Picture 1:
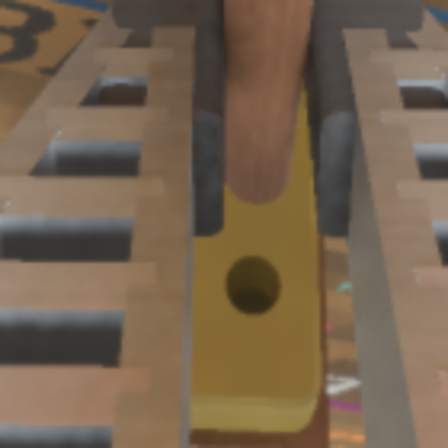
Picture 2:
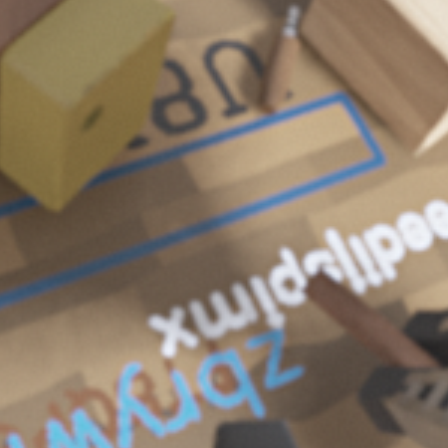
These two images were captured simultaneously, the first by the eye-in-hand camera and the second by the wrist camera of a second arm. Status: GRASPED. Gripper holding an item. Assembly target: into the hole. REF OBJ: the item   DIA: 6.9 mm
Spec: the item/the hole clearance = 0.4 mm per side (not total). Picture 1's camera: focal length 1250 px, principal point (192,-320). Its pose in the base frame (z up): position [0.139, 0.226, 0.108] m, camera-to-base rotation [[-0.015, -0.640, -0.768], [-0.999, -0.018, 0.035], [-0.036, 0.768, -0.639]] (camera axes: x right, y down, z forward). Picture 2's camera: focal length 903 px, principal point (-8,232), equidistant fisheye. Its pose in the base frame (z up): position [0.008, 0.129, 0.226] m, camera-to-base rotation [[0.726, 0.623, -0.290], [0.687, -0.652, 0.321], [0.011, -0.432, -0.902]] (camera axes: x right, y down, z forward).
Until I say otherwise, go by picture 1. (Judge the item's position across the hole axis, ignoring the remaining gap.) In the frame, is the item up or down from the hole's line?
It's down from the line in the frame.

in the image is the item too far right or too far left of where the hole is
too far left

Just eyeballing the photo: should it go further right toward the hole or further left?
It should go further right.
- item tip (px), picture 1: (256,169)
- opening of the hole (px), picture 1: (253,285)
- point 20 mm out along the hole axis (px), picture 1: (256,243)
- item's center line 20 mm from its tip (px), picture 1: (261,94)
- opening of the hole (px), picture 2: (91,119)
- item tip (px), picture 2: (309,277)
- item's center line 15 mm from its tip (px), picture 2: (365,324)
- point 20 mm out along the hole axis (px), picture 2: (162,174)
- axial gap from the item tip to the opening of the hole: 57.9 mm
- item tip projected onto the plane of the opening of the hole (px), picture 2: (96,107)
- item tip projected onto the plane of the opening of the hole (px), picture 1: (246,312)
